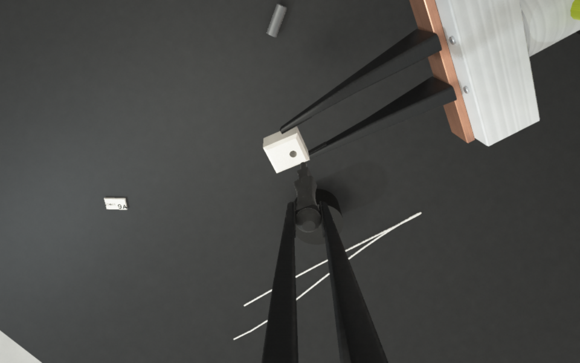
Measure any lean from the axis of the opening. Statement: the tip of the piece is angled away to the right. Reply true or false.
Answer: true
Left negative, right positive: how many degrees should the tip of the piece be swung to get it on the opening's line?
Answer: -1.8°
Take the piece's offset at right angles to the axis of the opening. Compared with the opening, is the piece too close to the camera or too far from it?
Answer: Too close
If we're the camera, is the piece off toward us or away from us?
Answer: toward us
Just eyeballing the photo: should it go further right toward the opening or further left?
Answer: It should go further left.
